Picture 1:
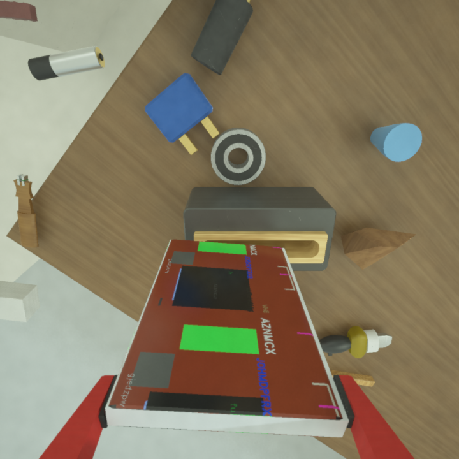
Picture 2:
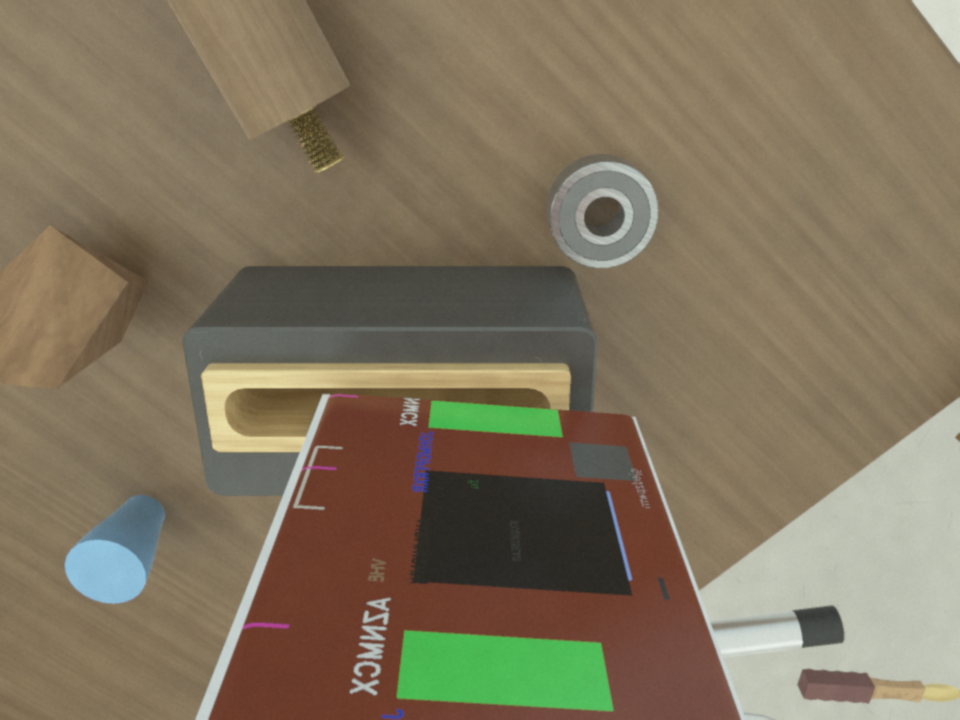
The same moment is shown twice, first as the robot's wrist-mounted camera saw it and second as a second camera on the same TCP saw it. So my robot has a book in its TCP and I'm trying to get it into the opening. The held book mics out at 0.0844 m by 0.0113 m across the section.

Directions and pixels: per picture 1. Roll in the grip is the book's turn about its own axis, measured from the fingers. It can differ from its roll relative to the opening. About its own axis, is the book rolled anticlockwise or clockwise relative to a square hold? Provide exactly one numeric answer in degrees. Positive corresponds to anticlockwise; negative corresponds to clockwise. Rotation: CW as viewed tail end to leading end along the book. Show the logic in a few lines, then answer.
Across its leading end, its midline runs from (169, 245) to (282, 253)
Square in the fingers, that would run from (169, 249) to (282, 249)
So it's rolled about 5° clockwise
Answer: -5
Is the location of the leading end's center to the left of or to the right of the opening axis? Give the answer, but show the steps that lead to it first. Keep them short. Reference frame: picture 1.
Leading end at (226, 249), opening at (260, 249)
Gap along the axis ≈ 2.6 mm
Pushed straight in, it lands at (226, 247)
Its miss has a component of 33.4 px to the left
Scale that way ≈ 1.35 px/mm
Offset = 33.4 / 1.35 = 24.7 mm
Answer: left
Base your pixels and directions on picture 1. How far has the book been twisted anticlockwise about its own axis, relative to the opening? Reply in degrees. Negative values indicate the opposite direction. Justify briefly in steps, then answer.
Across its leading end, its midline runs from (169, 245) to (282, 253)
Matched to the opening, that would run from (169, 249) to (282, 249)
So it's rolled about 5° clockwise
Answer: -5
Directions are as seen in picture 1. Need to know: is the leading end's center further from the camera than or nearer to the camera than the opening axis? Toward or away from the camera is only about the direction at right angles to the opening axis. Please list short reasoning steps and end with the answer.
Picture 1: leading end at (226, 249), opening at (260, 249)
Picture 2: leading end at (480, 421), opening at (387, 412)
Let g be the gap along the axis, d the offset away from picture 1's camera, and s the offset to the right in picture 1
s ≈ -24.8 mm
In picture 1 it looks -4.7 mm out along the axis: 0.49 g + 0.86 d + 0.1 s = -4.7
In picture 2 it looks -2.9 mm out along the axis: 0.49 g - 0.82 d + 0.3 s = -2.9
Solving: g = 2.5 mm, d = -4.0 mm
Answer: nearer
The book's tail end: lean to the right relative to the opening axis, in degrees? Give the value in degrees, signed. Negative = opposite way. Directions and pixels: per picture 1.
0
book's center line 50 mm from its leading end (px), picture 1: (226, 291)
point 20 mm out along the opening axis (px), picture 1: (263, 263)
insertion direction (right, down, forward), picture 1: [0.00, -0.42, 0.91]
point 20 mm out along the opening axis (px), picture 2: (379, 451)
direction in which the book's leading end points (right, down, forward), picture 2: [0.00, -0.42, 0.91]
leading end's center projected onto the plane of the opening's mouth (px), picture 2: (480, 416)
